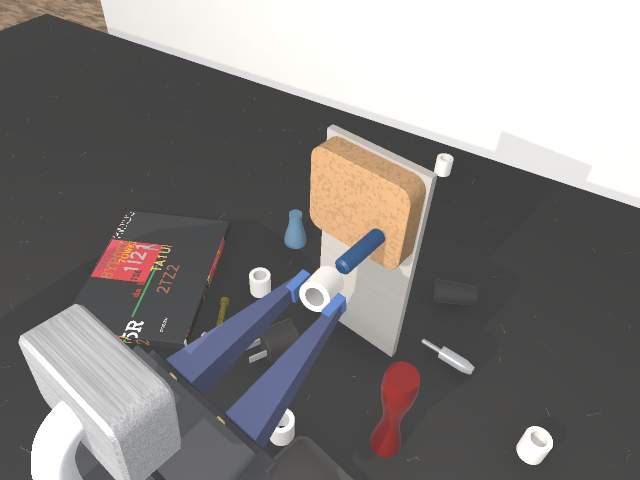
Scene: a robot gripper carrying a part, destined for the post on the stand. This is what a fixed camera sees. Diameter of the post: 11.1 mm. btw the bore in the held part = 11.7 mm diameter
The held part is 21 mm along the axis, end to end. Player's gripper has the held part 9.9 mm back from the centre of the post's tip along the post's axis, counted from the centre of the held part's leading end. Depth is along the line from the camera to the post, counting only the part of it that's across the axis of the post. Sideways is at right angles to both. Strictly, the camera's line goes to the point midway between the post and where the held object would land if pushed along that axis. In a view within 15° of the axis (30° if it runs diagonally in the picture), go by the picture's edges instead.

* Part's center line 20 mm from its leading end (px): (314, 296)
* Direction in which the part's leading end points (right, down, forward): [0.43, -0.39, 0.82]
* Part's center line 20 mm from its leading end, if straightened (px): (307, 299)
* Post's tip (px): (340, 268)
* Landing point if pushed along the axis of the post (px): (340, 271)
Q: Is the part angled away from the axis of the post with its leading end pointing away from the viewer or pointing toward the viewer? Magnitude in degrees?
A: Away, 20°
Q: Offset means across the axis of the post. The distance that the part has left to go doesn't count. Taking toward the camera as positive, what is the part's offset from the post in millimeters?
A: -2 mm
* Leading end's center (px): (329, 280)
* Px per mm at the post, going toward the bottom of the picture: 1.7
